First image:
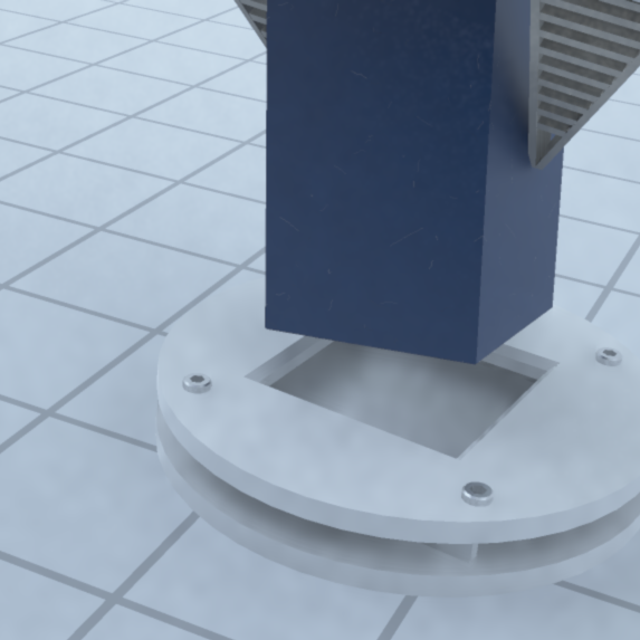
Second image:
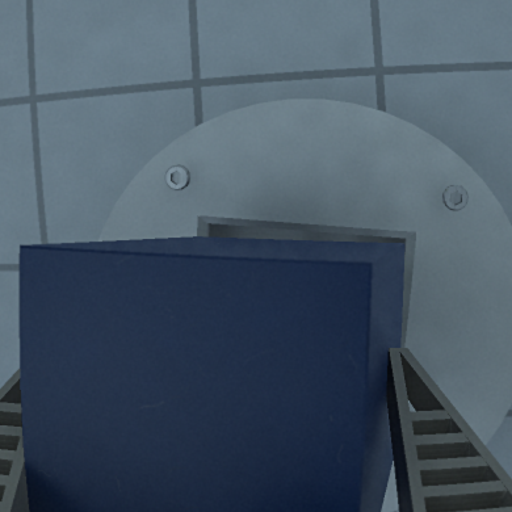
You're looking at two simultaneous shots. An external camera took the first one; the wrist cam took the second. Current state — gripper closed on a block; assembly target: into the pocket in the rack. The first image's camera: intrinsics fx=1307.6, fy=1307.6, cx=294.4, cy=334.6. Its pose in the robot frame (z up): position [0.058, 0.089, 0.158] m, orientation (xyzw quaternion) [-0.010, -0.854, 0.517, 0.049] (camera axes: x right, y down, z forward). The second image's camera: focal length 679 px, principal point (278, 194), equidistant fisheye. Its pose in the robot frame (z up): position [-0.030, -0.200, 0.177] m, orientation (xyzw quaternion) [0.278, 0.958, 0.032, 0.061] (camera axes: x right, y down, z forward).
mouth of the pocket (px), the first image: (406, 369)
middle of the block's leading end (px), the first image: (413, 318)
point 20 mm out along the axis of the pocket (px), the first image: (416, 289)
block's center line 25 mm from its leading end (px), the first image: (417, 206)
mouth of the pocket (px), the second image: (298, 329)
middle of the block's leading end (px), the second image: (294, 345)
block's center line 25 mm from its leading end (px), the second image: (267, 367)
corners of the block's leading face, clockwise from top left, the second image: (197, 236), (405, 243), (394, 452), (194, 433)
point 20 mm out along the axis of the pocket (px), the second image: (292, 356)
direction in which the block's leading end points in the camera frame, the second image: [0.24, 0.04, 0.97]
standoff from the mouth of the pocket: 12.7 mm
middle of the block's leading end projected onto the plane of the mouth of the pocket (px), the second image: (298, 329)
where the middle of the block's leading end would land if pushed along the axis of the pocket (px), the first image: (406, 369)
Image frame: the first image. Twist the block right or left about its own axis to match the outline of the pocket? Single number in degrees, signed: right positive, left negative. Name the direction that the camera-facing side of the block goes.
-3
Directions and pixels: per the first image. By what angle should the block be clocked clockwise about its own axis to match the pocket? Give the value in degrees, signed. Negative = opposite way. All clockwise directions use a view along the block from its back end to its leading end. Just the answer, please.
3
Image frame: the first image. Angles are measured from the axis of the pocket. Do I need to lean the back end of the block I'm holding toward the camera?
Yes.
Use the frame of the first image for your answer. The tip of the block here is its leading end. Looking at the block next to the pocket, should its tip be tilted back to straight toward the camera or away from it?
Its tip should be tilted back away from the camera.
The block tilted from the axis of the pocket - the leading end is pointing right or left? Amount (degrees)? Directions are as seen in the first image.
5° right
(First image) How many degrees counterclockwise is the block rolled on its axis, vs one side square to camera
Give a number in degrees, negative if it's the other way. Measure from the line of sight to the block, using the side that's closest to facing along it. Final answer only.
-23
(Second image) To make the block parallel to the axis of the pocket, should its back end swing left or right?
right
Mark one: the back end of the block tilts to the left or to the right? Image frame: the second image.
left
